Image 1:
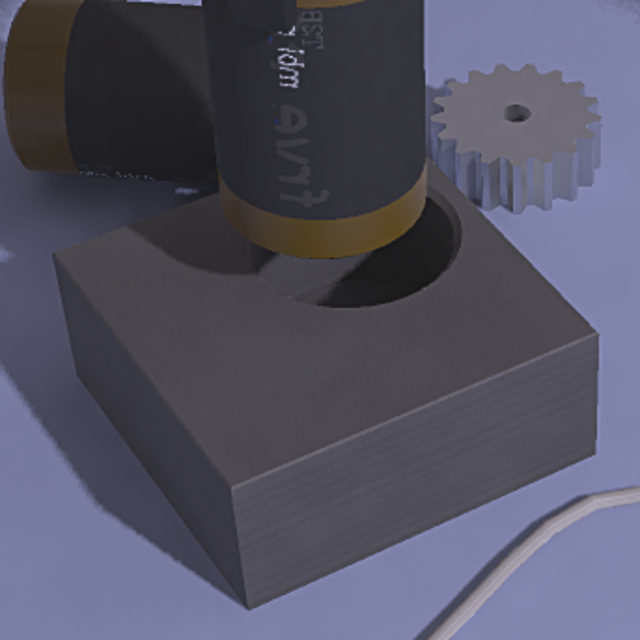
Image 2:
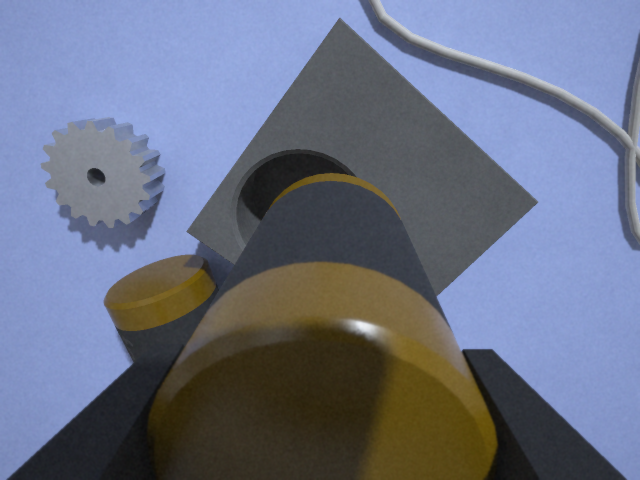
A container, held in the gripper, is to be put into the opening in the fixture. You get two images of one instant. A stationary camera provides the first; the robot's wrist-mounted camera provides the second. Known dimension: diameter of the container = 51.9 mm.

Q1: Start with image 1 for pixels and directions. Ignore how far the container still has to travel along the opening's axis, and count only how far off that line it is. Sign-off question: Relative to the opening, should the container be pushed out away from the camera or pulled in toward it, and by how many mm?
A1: Out away from the camera, 11.4 mm
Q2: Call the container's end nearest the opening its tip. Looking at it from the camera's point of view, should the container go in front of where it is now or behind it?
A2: behind
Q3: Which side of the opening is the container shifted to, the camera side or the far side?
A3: The camera side, 11.4 mm.
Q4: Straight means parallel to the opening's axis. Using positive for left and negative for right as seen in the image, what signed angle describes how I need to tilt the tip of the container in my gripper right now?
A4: -2°
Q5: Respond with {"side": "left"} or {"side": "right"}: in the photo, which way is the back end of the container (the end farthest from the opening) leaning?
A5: {"side": "right"}
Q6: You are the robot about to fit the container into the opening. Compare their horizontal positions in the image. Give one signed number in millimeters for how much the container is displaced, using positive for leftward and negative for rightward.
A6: +6.4 mm
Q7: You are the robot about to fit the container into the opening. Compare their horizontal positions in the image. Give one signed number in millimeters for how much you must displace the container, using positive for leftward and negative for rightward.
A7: -6.4 mm
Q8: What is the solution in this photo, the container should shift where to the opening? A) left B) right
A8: B
